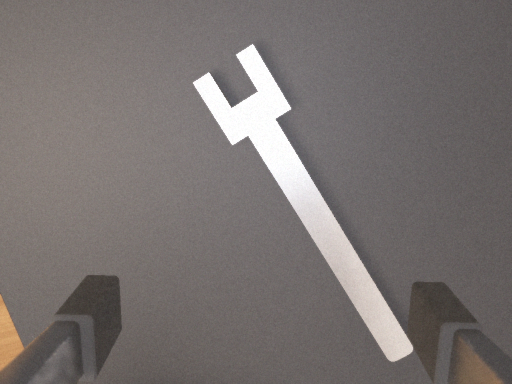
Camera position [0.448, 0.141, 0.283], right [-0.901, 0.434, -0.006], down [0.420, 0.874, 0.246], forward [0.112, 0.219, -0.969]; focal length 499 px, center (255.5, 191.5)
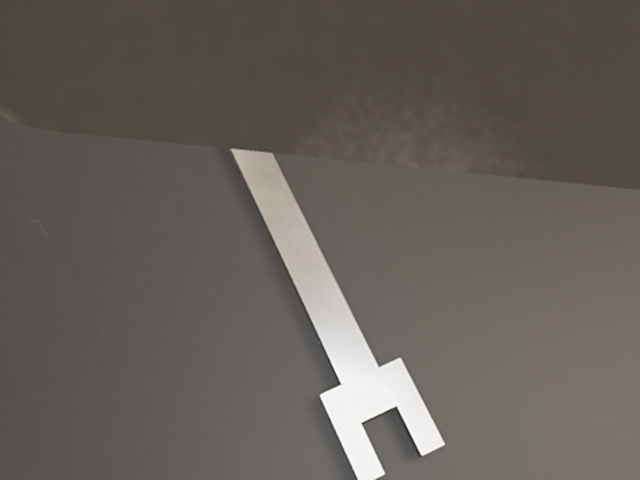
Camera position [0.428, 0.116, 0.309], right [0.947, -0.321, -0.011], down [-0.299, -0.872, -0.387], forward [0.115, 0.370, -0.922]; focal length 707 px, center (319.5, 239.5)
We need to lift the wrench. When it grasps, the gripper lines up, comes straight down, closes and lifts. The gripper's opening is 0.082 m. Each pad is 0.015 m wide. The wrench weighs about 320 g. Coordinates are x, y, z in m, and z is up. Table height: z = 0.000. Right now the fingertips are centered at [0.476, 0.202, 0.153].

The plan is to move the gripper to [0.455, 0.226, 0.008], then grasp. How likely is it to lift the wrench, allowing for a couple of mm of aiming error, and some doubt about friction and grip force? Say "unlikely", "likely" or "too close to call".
too close to call

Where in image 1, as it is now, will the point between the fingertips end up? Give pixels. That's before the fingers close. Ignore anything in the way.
[311, 208]
